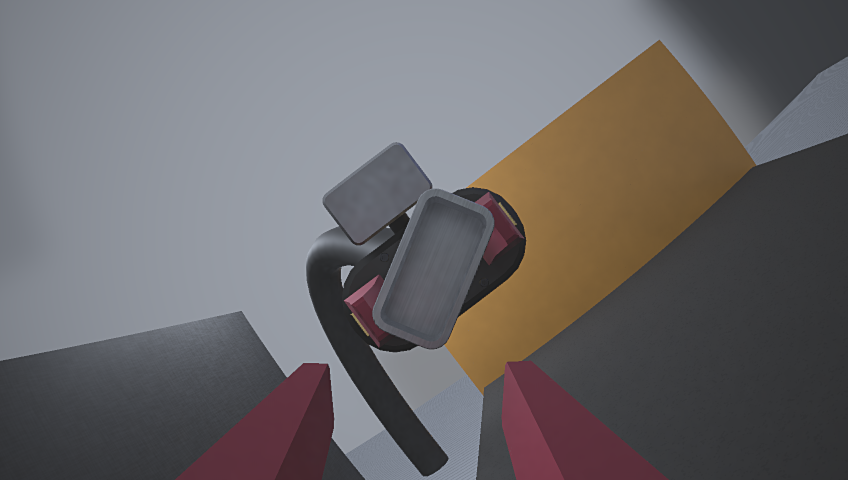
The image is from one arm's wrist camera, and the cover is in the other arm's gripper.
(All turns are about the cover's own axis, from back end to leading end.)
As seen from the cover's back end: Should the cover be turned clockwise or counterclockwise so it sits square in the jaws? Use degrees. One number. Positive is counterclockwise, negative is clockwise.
+31
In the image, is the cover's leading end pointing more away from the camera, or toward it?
Toward
